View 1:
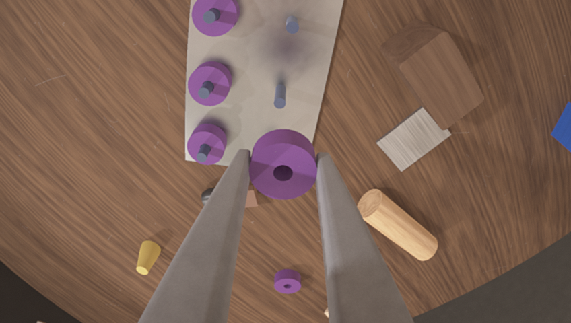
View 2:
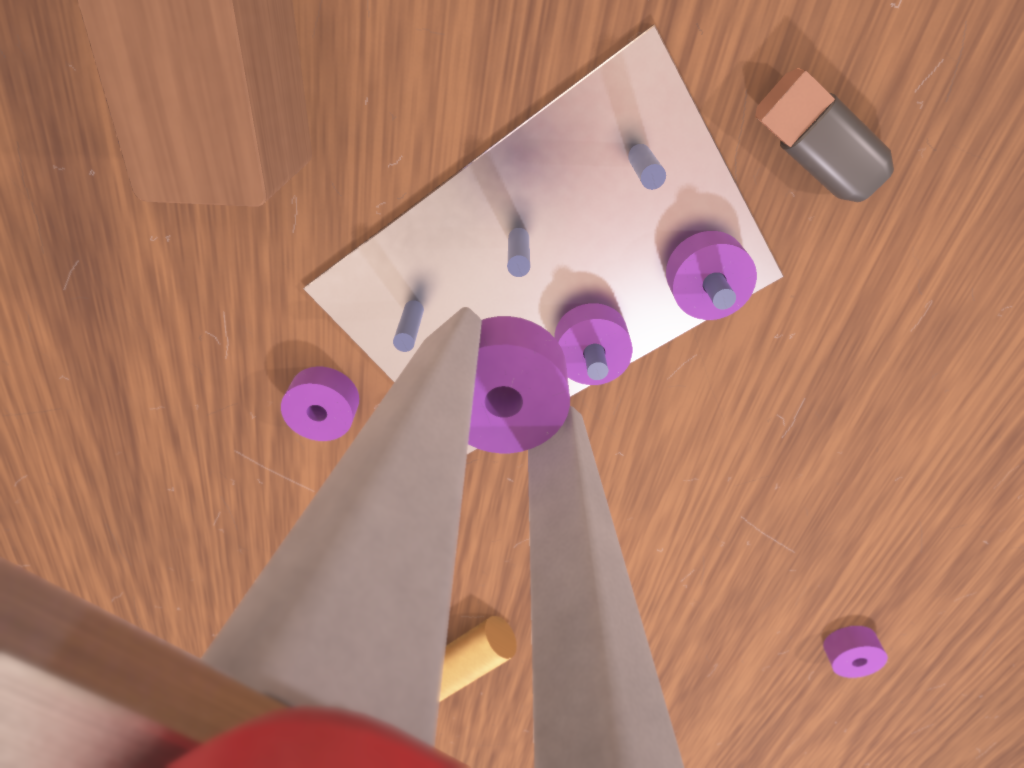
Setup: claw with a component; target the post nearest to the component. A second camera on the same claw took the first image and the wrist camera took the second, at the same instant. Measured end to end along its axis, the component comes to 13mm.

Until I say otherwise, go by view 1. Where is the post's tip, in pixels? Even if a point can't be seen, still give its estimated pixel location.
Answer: (279, 103)
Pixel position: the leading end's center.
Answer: (283, 156)
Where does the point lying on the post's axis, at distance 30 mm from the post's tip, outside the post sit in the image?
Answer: (278, 123)
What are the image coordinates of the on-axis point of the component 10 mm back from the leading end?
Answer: (283, 168)
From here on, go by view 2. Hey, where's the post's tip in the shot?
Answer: (518, 266)
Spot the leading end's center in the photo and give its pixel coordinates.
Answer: (504, 370)
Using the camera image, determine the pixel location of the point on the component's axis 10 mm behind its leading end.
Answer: (504, 393)
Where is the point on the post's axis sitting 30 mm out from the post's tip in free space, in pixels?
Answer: (518, 307)
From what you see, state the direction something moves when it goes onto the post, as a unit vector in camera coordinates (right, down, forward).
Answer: [0.01, -0.55, 0.83]
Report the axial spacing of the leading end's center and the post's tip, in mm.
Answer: 67
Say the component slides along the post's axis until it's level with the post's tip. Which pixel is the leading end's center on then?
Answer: (508, 261)
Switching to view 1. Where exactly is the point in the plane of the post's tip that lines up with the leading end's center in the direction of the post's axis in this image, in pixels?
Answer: (285, 101)
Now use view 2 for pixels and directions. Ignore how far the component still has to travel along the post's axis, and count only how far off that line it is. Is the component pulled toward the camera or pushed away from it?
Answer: pulled
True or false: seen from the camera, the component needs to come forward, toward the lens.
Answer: False
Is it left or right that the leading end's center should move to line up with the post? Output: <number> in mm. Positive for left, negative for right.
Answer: -3
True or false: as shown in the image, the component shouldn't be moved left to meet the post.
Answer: True
